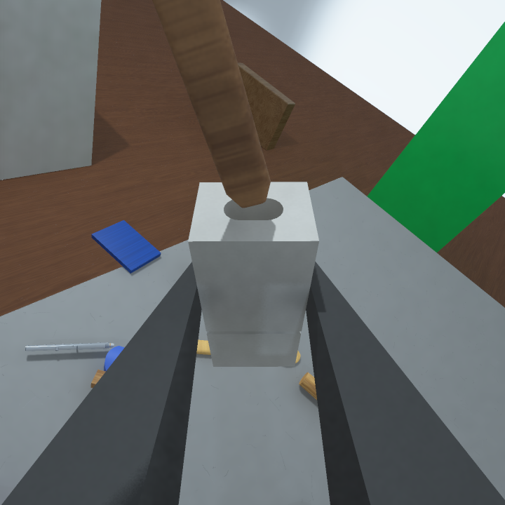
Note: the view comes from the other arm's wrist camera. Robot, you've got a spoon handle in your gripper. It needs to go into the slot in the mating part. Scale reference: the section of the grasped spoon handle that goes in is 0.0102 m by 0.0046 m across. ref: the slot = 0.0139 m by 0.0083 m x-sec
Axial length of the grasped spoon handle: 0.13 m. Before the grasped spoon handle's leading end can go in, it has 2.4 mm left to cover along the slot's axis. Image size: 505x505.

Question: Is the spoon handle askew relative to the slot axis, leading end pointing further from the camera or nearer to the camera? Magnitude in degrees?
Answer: Nearer, 7°

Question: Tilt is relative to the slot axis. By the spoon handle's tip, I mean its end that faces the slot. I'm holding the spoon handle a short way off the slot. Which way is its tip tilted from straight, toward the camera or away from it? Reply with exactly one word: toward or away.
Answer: toward

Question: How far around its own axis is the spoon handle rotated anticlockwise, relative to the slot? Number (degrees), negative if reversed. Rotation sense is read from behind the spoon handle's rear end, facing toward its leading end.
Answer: 0

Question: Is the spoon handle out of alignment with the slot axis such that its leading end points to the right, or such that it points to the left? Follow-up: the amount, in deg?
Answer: Right, 16°

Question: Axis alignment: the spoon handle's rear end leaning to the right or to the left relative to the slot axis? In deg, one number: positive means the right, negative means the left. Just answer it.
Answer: -16
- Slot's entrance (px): (253, 208)
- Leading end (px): (253, 202)
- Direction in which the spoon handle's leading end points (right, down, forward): [0.28, 0.75, 0.60]
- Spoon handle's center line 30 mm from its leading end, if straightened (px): (252, 51)
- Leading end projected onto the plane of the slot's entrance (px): (253, 211)
